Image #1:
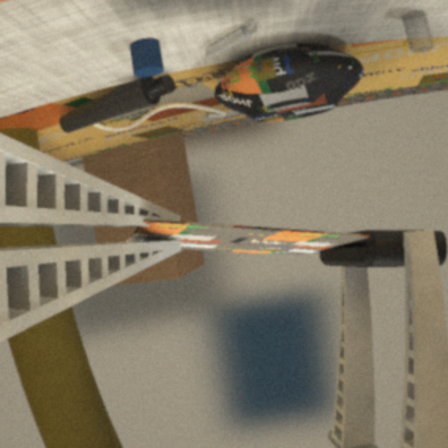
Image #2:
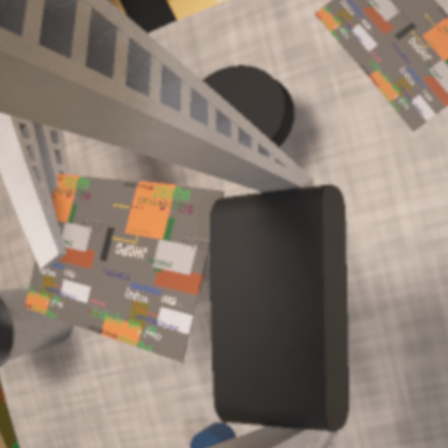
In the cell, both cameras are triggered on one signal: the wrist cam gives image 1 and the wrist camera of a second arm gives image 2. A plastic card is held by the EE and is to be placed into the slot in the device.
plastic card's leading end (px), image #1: (332, 246)
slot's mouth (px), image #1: (341, 246)
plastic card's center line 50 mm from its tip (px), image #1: (224, 240)
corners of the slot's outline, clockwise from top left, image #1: (322, 245), (365, 242), (365, 246), (322, 249)
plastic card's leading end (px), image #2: (202, 276)
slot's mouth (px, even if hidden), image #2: (224, 305)
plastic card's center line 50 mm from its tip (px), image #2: (97, 252)
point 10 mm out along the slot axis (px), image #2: (197, 305)
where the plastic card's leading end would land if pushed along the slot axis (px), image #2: (223, 275)
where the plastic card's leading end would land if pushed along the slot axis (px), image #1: (348, 246)
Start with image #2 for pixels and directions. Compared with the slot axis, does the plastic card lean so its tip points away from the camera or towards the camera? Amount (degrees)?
towards, 3 degrees
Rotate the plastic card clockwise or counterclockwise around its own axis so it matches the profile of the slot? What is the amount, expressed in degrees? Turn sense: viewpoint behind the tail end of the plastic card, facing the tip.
clockwise, 7 degrees
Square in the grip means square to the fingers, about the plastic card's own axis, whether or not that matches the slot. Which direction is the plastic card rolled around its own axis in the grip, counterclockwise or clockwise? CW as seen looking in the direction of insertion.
counterclockwise
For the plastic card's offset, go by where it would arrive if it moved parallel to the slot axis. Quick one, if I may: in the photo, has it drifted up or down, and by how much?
Up, 9 mm
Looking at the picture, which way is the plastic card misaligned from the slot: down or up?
Up
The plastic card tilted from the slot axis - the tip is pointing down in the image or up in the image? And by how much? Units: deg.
down, 13 degrees
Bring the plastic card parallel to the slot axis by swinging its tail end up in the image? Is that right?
no
